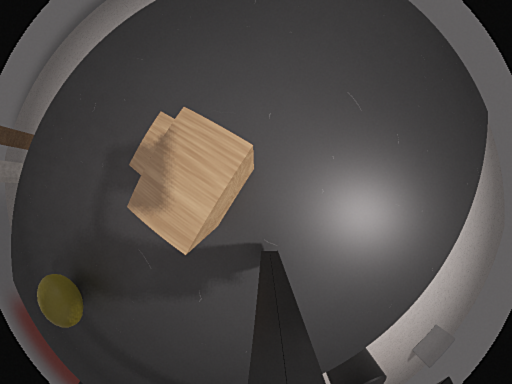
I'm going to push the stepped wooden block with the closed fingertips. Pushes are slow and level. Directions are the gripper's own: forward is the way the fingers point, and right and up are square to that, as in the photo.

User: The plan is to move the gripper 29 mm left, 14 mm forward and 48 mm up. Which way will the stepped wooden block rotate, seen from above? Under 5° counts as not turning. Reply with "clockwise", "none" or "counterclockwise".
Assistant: counterclockwise

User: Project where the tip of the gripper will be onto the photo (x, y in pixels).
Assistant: (225, 185)

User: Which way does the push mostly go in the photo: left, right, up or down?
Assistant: up

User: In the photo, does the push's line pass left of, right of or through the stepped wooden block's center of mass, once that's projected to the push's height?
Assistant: Right of it
